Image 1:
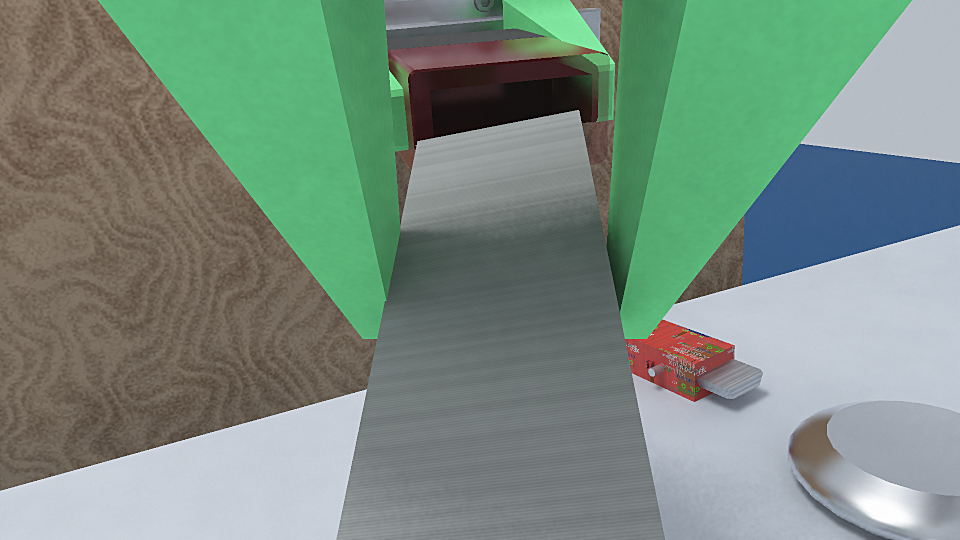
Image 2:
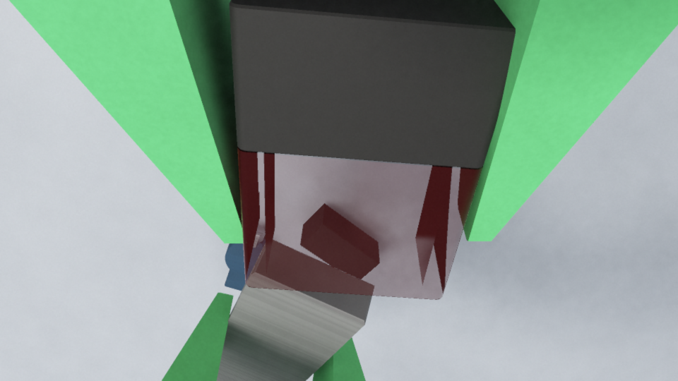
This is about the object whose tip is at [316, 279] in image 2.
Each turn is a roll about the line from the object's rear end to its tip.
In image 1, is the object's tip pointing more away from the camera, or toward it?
away
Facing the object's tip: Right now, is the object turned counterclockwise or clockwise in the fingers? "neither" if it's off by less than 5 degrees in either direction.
clockwise
